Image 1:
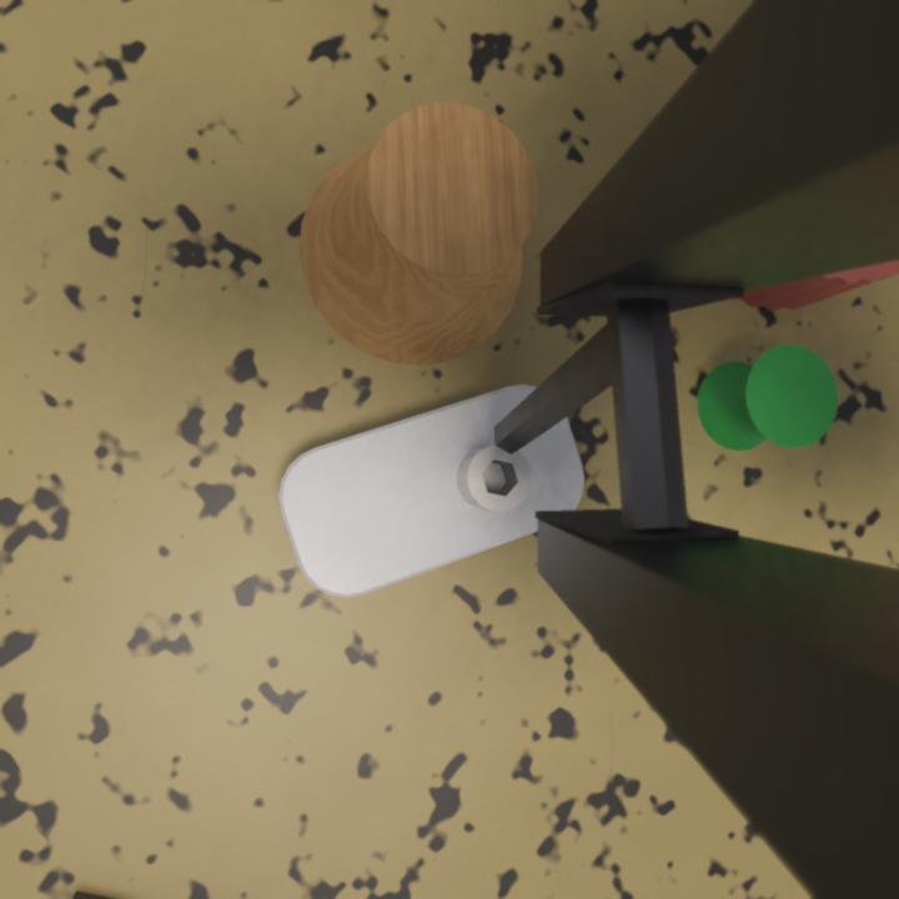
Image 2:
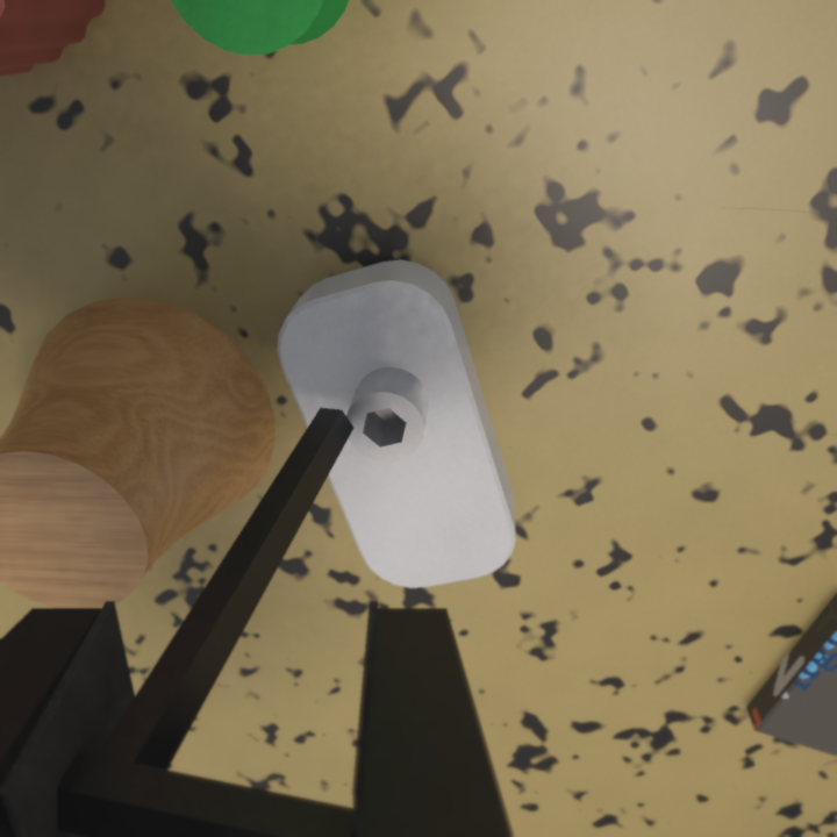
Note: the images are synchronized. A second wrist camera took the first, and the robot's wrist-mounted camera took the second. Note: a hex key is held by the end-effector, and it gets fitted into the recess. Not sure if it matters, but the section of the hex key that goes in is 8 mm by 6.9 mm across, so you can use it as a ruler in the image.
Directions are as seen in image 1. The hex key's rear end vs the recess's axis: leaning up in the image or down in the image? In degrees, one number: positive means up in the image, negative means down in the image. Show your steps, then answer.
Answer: Leading end at (509, 436)
50 mm back along its center line: (584, 376)
If it were straight, that would be at (602, 415)
The difference has a component of 40.7 px up in the image
At about 6.48 px/mm, that's 40.7 / 6.48 = 6.3 mm
Its rear end leans asin(6.3 / 50) = 7° that way, so its leading end points down in the image
So: 7

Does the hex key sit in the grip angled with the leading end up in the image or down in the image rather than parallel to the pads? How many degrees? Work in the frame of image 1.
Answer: down, 12°

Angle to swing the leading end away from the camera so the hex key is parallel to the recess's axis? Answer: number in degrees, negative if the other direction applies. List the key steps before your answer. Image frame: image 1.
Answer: Leading end at (509, 436)
50 mm back along its center line: (584, 376)
If it were straight, that would be at (602, 415)
The difference has a component of 11.2 px closer to the camera
At about 6.06 px/mm, that's 11.2 / 6.06 = 1.8 mm
Its rear end leans asin(1.8 / 50) = 2° that way, so its leading end points farther from the camera
So: -2

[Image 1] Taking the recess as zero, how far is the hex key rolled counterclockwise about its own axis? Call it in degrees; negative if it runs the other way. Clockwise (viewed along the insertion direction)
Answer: -17

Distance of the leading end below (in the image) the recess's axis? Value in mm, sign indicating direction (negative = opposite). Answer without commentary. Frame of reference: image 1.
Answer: -8.5

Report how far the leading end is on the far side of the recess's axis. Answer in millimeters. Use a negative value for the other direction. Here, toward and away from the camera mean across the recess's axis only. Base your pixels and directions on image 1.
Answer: 2.8
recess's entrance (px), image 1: (500, 477)
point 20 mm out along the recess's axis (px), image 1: (528, 476)
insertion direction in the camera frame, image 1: [-0.22, 0.05, 0.98]
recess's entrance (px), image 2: (384, 427)
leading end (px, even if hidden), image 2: (333, 424)
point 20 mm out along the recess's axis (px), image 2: (367, 489)
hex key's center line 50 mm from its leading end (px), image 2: (209, 633)
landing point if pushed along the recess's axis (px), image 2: (335, 417)
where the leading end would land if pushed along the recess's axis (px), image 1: (506, 437)

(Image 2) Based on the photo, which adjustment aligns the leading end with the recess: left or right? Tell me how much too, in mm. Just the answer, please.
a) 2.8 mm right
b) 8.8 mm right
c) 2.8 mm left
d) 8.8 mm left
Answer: b

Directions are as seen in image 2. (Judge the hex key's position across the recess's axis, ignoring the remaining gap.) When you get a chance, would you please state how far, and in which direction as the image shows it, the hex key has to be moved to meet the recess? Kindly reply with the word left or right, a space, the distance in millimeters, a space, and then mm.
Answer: right 8.8 mm
